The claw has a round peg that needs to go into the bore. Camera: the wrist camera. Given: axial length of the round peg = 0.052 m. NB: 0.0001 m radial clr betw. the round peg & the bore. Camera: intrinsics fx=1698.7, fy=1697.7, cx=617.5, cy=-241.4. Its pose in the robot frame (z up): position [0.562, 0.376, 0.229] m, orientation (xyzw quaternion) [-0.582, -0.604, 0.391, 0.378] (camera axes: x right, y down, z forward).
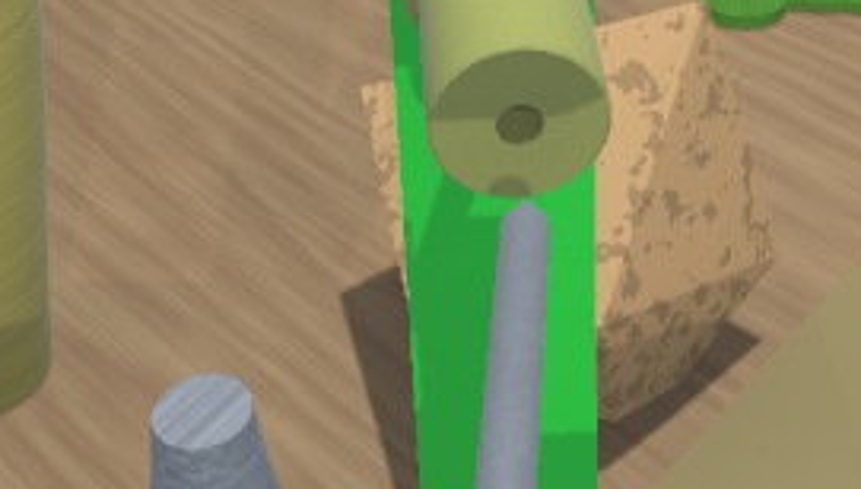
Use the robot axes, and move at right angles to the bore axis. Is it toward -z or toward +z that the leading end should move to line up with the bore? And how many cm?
0.0 cm
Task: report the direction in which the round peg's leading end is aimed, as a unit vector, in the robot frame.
[-1.00, -0.04, -0.01]
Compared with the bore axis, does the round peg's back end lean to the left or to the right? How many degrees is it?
Left, 7.9 degrees
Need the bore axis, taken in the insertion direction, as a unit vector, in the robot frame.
[-0.98, -0.18, 0.00]
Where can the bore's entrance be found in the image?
(520, 124)
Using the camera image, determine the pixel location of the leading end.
(527, 208)
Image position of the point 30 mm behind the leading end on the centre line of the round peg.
(506, 480)
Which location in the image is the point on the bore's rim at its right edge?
(544, 121)
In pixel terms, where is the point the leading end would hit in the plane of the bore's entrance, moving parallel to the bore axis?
(515, 128)
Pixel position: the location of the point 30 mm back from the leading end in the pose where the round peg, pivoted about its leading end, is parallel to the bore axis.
(565, 480)
